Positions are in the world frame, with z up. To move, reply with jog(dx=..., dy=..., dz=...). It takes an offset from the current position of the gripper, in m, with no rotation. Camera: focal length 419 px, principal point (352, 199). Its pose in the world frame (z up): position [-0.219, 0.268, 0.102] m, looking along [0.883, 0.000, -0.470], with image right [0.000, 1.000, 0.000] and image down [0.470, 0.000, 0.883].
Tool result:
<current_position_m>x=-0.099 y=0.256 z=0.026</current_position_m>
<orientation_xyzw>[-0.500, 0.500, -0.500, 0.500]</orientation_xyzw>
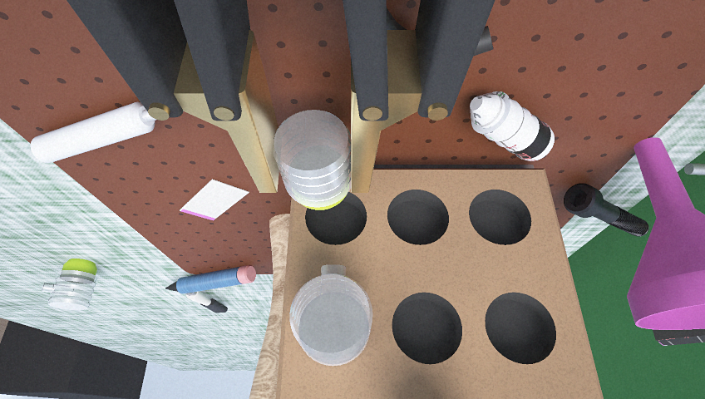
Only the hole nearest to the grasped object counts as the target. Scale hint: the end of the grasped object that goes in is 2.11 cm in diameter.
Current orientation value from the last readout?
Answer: [-0.500, 0.500, -0.500, 0.500]

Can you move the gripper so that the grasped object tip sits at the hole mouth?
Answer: jog(dx=0.010, dy=0.005, dz=0.006)
